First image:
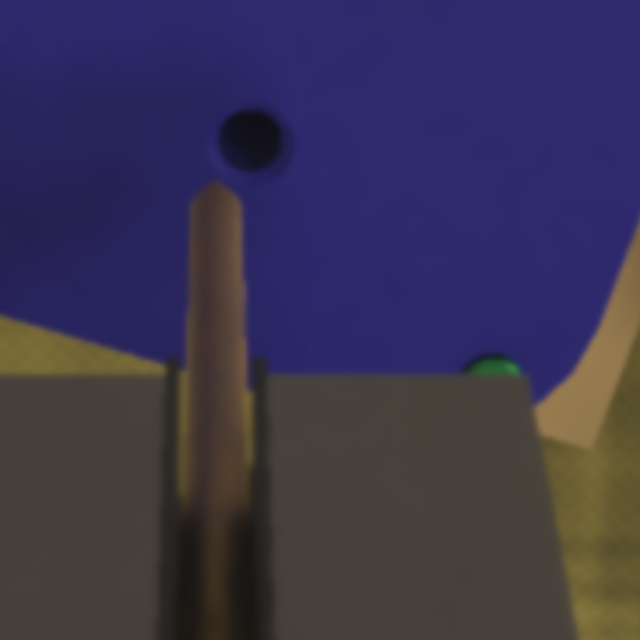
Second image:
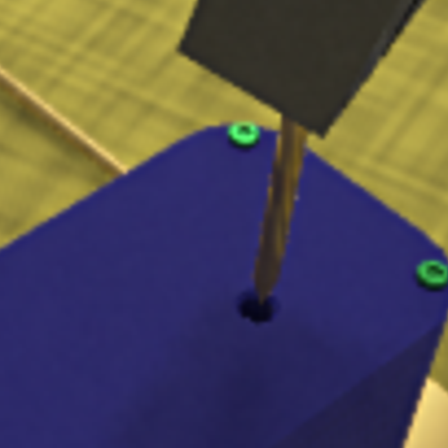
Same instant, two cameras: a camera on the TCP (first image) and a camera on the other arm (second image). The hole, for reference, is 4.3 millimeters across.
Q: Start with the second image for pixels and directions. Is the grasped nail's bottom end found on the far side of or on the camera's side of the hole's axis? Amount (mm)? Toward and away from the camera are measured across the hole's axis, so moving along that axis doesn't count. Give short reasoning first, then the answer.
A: The second image: leading end at (261, 302), hole at (257, 306)
The first image: leading end at (215, 183), hole at (250, 144)
Let g be the gap along the axis, d the offset away from the second image's camera, and s the offset to the right in the second image
s ≈ 0.4 mm
In the second image it looks 0.6 mm out along the axis: 0.66 g + 0.75 d = 0.6
In the first image it looks -2.3 mm across the axis (right is positive): 0.96 d + 0.28 s = -2.3
Solving: g = 3.8 mm, d = -2.5 mm
Final answer: camera's side, 2.5 mm
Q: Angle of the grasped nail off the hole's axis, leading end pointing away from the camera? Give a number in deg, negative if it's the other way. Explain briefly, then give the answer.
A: Leading end at (261, 302)
20 mm back along its center line: (283, 187)
If it were straight, that would be at (283, 187)
The difference has a component of 0.0 px towards the camera
At about 6.22 px/mm, that's 0.0 / 6.22 = 0.0 mm
Its back end leans asin(0.0 / 20) = 0° that way
Final answer: 0
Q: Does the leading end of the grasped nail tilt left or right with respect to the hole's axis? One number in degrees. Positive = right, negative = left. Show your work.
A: Leading end at (261, 302)
20 mm back along its center line: (283, 187)
If it were straight, that would be at (283, 187)
The difference has a component of 0.0 px left
At about 9.02 px/mm, that's 0.0 / 9.02 = 0.0 mm
Its back end leans asin(0.0 / 20) = 0° that way
Final answer: 0
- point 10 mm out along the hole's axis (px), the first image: (252, 201)
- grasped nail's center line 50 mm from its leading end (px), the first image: (215, 602)
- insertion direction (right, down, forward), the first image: [0.00, -0.19, 0.98]
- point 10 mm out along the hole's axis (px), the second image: (267, 252)
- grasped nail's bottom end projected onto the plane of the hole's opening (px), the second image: (257, 321)
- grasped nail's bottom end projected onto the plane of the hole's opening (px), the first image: (215, 162)
